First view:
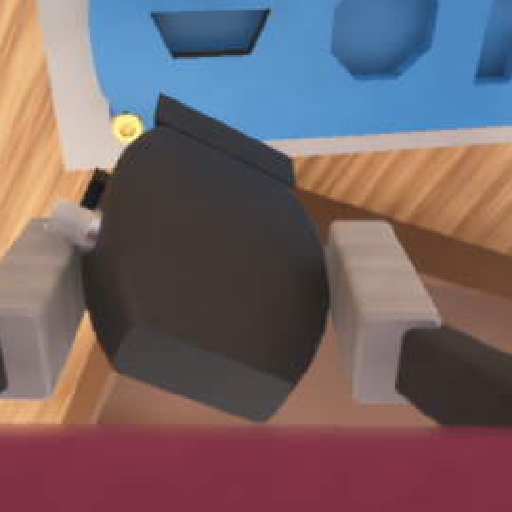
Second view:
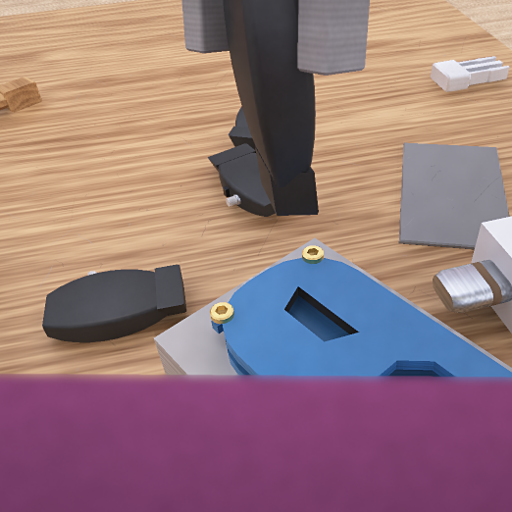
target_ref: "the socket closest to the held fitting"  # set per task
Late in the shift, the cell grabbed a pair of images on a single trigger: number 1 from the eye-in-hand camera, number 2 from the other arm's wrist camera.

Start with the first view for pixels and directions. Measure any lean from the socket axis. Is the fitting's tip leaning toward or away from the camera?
It's leaning away from the camera.
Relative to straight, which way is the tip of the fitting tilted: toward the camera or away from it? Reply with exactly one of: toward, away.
away
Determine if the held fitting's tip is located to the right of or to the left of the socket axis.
Left
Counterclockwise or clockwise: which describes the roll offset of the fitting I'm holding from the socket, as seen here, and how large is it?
Clockwise, 27.1°.
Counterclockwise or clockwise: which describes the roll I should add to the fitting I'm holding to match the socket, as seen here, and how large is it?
Counterclockwise, 27.1°.
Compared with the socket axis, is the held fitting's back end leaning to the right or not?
No
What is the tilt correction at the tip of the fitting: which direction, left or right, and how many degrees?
Left, 8.2°
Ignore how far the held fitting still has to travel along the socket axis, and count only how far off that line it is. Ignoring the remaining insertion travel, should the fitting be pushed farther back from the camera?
No.
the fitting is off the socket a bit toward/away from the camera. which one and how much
away, 2.6 mm
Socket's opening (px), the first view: (211, 34)
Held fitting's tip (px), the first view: (216, 146)
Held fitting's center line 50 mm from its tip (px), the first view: (203, 364)
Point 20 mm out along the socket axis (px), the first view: (226, 72)
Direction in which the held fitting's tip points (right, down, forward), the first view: [0.00, -0.62, 0.79]
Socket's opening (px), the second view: (315, 316)
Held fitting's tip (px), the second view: (286, 196)
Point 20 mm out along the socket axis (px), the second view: (315, 262)
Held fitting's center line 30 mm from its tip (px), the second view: (267, 58)
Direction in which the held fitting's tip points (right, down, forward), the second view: [0.13, 0.80, 0.58]
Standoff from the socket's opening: 39.6 mm
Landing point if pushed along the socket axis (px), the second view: (292, 315)
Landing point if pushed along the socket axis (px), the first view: (189, 56)
